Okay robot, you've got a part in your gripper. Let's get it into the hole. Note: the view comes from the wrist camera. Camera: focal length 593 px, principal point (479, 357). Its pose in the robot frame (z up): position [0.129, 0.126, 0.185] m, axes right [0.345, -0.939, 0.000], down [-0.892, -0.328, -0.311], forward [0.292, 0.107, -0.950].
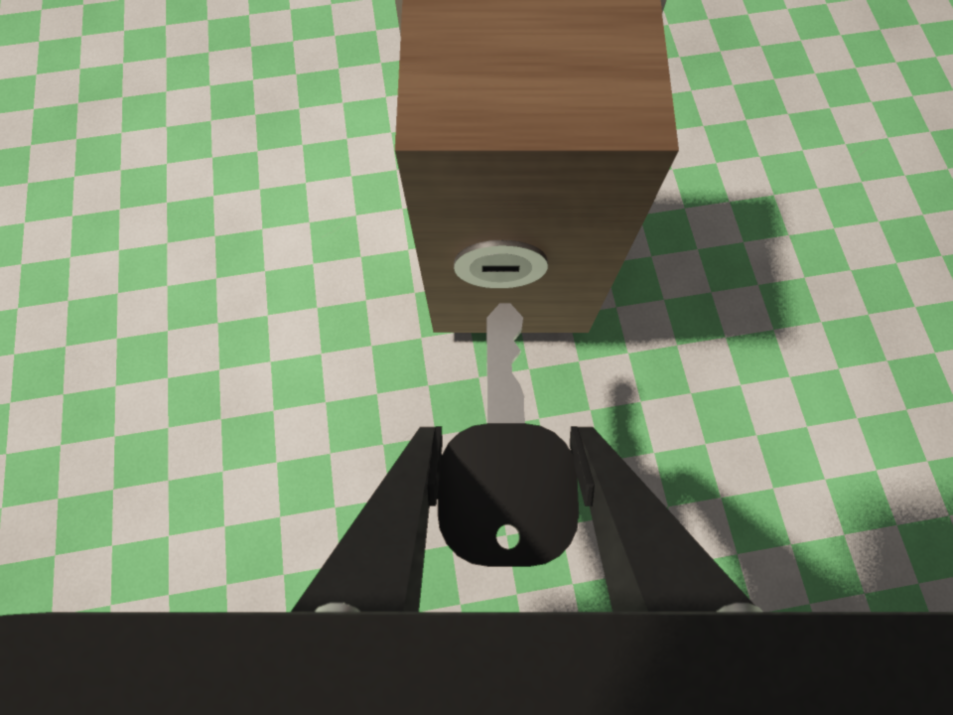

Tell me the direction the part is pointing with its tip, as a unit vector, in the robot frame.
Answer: [0.94, 0.34, 0.00]
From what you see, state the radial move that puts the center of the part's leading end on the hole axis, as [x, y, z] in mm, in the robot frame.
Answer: [-0.2, 0.6, -2.7]
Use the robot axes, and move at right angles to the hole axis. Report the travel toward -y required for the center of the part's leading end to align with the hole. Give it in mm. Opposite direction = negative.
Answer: -1
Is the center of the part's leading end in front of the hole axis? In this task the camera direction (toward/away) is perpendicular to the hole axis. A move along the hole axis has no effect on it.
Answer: yes
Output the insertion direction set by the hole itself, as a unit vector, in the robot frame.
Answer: [0.94, 0.34, 0.00]
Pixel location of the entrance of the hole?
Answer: (500, 268)
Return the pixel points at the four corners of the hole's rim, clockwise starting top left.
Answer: (482, 265), (520, 265), (519, 271), (481, 271)
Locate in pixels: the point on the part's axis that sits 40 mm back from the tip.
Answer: (507, 512)
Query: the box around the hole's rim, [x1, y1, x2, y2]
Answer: [481, 265, 520, 271]
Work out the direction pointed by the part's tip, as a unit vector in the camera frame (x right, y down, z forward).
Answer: [0.00, -0.95, 0.31]
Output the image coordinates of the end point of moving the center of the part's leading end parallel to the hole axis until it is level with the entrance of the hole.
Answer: (504, 262)
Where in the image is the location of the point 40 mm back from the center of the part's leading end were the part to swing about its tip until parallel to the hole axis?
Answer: (507, 512)
